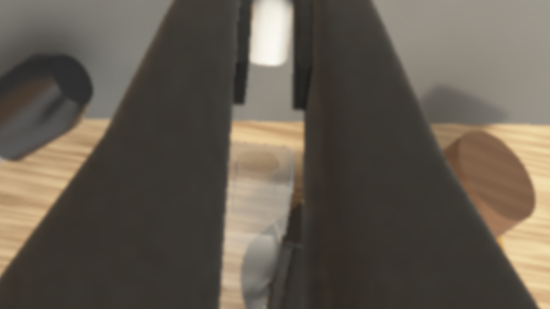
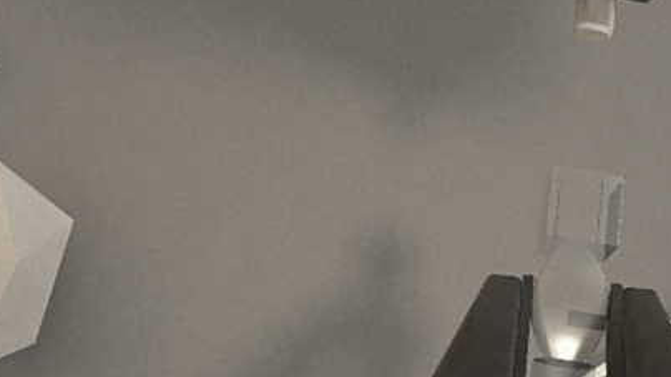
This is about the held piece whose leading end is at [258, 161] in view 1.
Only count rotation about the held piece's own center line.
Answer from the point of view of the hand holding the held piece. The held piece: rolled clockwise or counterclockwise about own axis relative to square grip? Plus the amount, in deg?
clockwise, 10°

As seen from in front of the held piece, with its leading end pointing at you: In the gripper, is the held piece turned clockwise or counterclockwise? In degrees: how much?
counterclockwise, 10°

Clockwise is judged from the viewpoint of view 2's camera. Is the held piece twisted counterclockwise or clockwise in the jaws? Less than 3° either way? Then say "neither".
clockwise

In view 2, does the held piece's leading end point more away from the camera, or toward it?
away
